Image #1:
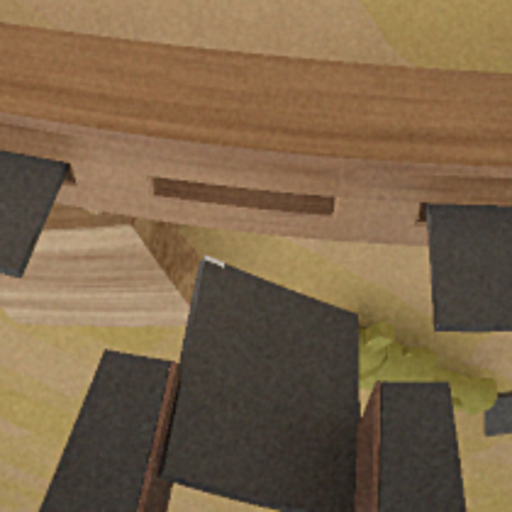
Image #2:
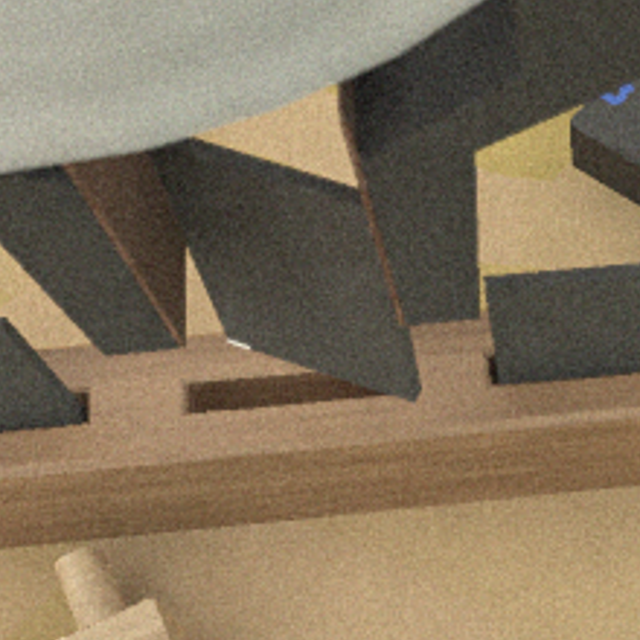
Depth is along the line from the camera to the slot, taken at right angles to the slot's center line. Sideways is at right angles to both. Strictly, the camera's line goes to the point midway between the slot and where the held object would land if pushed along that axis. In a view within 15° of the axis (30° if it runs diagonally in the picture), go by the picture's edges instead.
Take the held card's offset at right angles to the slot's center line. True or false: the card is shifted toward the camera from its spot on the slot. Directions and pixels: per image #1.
False
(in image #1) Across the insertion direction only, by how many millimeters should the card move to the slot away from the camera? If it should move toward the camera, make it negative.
-4 mm
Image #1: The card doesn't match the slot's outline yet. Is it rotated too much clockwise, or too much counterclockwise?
It's rotated too much clockwise.
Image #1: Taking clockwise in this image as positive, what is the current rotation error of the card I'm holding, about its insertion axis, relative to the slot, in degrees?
+26°
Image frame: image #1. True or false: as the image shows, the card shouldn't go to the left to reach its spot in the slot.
False
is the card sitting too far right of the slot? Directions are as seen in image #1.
yes
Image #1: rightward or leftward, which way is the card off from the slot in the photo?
rightward
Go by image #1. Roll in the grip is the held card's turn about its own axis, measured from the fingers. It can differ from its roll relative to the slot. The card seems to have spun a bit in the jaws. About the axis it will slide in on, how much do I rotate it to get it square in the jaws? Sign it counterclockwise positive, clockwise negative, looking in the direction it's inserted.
27°
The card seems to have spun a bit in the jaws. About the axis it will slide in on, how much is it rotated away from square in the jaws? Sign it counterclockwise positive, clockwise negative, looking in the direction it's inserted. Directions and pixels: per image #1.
-27°
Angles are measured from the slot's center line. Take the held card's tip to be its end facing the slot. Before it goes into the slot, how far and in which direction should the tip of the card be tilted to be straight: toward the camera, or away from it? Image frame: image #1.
5° toward the camera
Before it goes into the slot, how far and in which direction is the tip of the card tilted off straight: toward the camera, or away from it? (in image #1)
5° away from the camera
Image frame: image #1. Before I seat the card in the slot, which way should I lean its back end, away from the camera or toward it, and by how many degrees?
Away from the camera, by 5 degrees.
